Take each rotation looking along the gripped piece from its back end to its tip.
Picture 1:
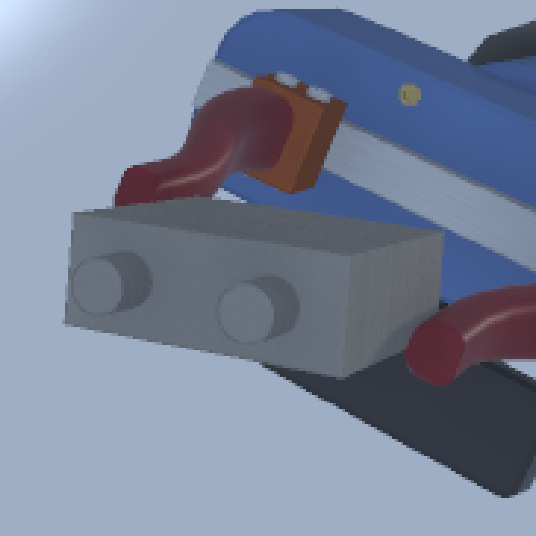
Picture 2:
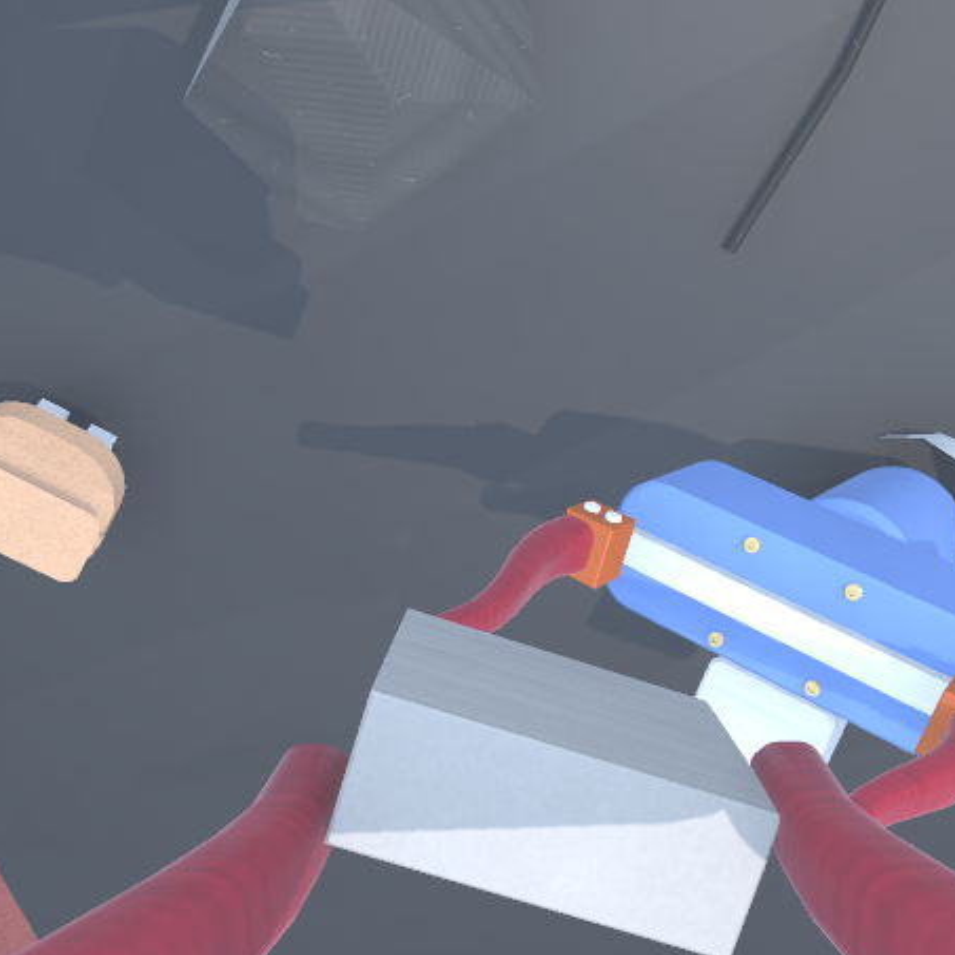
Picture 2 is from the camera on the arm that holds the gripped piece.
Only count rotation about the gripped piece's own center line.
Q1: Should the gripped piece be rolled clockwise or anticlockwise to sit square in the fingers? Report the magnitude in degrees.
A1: 19 degrees anticlockwise
